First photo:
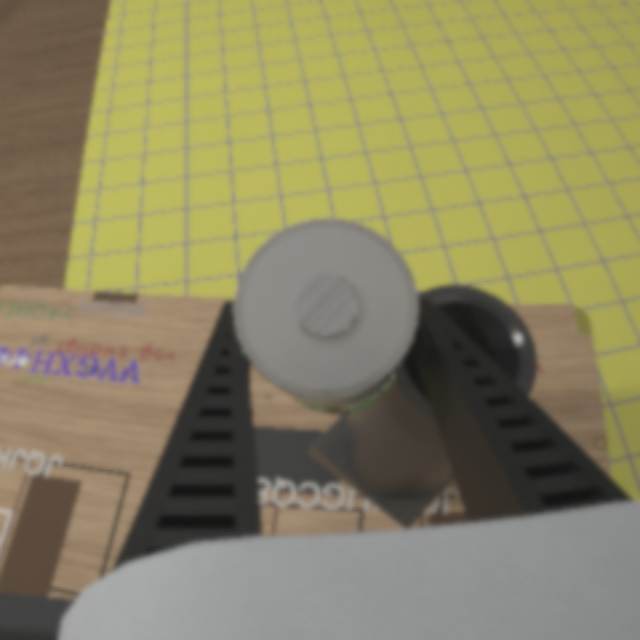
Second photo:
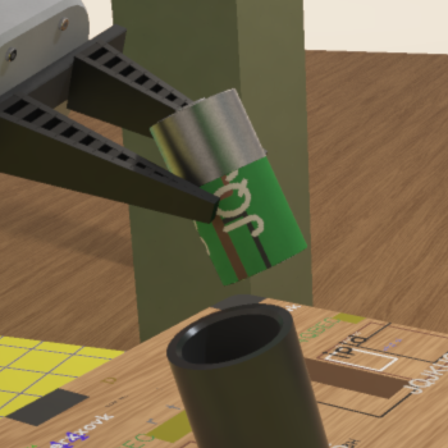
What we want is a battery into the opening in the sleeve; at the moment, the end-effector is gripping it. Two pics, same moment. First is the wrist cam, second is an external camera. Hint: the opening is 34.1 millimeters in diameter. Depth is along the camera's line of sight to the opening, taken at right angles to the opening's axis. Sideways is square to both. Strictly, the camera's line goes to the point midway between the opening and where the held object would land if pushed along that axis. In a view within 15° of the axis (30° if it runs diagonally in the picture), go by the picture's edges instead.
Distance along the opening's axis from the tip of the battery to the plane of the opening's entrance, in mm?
7 mm
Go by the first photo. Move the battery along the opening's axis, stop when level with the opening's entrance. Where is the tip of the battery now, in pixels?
(333, 361)
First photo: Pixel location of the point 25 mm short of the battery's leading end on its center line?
(333, 336)
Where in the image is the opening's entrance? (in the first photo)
(464, 353)
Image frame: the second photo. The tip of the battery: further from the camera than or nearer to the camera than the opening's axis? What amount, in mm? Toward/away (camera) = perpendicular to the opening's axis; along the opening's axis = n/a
Further, 32 mm
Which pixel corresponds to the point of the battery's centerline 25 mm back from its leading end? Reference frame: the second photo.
(235, 202)
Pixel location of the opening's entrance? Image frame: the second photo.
(229, 335)
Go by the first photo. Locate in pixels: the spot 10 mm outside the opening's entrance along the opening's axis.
(475, 337)
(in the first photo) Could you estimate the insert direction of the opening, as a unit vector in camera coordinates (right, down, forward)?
[0.00, 0.61, 0.79]
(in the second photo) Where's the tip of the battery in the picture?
(265, 266)
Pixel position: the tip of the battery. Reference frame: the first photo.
(336, 350)
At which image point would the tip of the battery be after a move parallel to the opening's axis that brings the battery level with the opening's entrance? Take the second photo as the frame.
(270, 283)
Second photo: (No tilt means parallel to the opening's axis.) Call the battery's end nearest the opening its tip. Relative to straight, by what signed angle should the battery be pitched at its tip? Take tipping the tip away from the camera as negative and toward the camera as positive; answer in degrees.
-19°
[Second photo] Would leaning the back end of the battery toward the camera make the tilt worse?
No
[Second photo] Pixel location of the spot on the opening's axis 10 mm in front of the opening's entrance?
(221, 309)
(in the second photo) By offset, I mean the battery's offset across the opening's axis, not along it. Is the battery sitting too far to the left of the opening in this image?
No
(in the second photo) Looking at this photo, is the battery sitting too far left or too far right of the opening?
It's sitting too far right.
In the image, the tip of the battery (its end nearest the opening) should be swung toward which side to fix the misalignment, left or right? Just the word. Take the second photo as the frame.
left
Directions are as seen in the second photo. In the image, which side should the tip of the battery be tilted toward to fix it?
Left
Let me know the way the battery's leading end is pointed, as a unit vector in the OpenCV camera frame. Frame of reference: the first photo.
[0.19, 0.34, 0.92]
